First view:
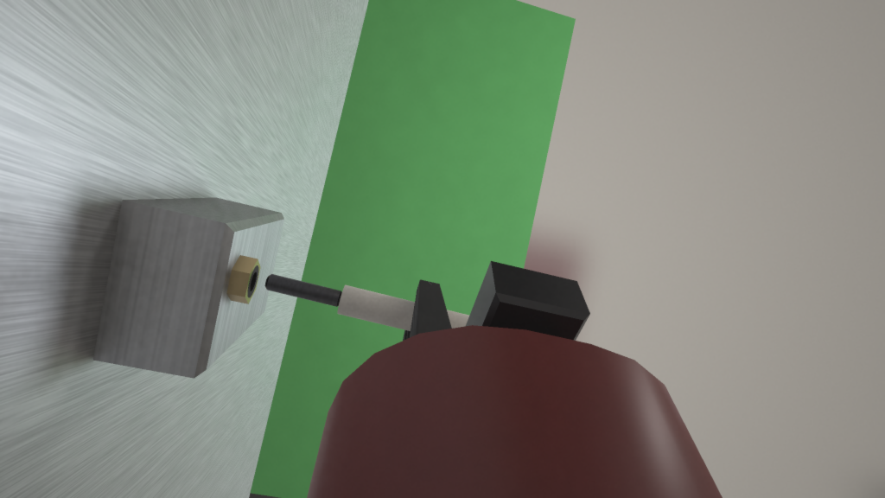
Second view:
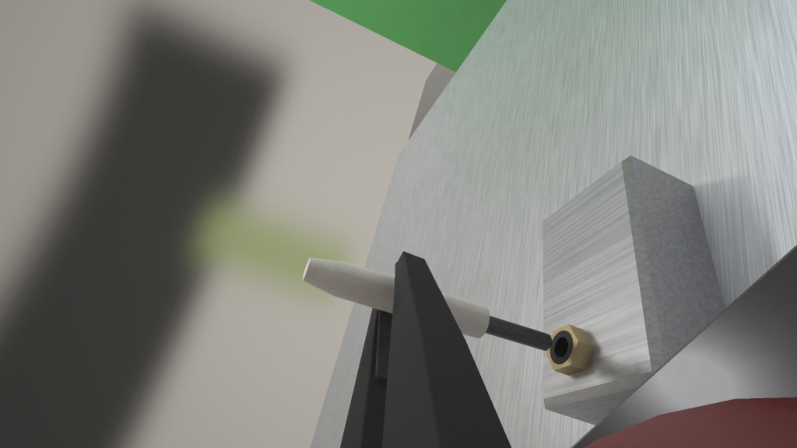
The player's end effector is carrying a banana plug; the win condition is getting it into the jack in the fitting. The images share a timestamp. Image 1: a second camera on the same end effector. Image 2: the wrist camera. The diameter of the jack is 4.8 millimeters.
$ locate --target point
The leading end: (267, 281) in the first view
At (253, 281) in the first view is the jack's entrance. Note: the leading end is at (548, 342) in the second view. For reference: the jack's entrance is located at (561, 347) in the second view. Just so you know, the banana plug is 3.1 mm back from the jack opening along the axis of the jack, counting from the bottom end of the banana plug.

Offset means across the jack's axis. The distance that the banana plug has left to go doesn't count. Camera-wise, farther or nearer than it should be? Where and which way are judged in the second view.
Farther

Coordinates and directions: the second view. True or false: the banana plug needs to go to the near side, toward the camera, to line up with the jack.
True

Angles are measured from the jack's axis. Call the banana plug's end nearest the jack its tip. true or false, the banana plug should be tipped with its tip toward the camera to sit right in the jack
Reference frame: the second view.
true

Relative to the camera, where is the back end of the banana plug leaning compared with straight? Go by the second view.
Toward the camera
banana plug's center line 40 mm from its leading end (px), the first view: (429, 320)
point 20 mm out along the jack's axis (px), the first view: (337, 299)
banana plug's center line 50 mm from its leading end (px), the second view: (343, 280)
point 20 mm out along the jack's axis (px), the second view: (485, 320)
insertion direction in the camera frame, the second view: [0.91, 0.36, 0.21]
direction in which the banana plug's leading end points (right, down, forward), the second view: [0.91, 0.32, 0.26]
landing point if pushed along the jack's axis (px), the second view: (559, 346)
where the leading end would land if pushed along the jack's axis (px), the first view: (254, 278)

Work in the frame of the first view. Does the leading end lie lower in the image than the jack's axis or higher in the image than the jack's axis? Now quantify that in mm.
higher, 0.7 mm

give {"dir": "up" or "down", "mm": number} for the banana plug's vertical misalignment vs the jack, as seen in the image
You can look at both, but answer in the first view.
{"dir": "up", "mm": 0.7}
